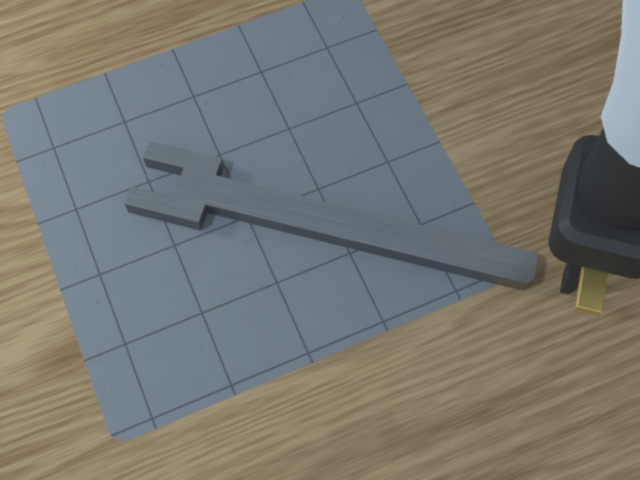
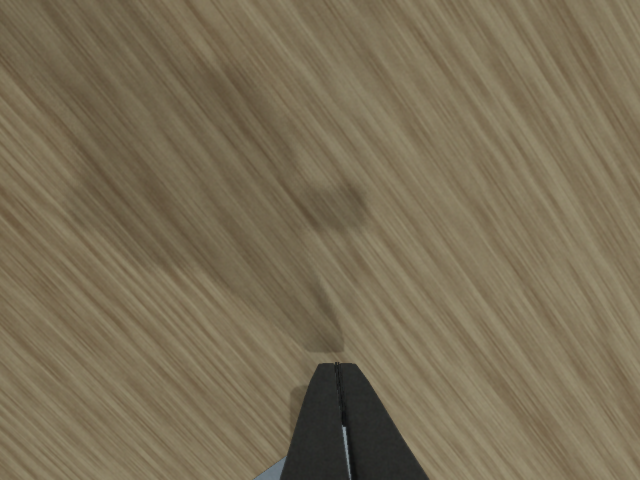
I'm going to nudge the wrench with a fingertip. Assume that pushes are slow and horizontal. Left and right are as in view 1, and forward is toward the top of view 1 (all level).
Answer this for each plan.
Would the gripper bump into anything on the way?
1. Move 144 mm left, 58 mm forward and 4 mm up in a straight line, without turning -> Yes.
